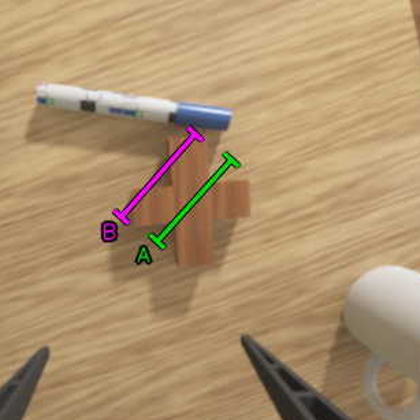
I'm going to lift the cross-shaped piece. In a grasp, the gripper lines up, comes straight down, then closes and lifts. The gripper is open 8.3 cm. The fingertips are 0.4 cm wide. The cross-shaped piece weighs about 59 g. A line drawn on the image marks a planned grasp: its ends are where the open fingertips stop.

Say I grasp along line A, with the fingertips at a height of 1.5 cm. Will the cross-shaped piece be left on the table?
No
